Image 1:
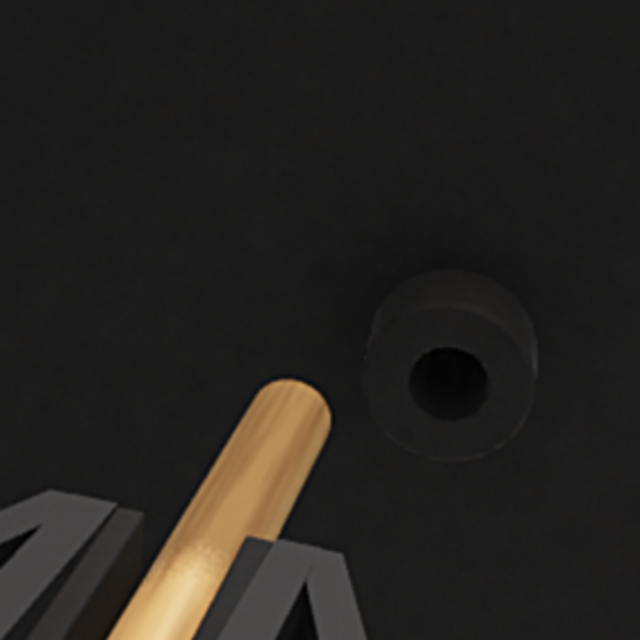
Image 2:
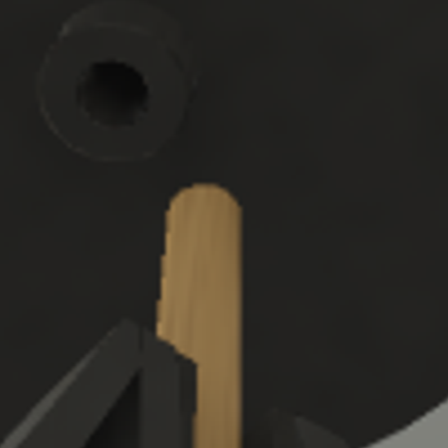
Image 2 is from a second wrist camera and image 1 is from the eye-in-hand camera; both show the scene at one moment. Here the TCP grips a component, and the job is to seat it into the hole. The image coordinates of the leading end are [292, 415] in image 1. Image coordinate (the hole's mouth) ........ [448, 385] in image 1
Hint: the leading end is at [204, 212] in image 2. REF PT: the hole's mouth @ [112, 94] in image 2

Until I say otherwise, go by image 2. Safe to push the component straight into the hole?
Not yet. Tilt the component's tail end 4.6° to the left and 2.7° toward the viewer, pivoting on its leading end. Shift the component 10 mm to the left and 4 mm toward the viewer. Then slide it straight in.
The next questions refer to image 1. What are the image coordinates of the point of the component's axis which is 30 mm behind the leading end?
[175, 626]
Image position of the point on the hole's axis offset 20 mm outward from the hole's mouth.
[433, 508]
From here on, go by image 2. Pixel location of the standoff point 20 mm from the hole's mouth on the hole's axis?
[70, 191]
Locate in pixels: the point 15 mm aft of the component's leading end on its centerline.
[199, 316]
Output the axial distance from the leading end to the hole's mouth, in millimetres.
10 mm
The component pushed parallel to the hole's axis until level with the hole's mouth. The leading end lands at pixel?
[214, 164]
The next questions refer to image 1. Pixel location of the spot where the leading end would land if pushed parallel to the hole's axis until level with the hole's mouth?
[308, 361]
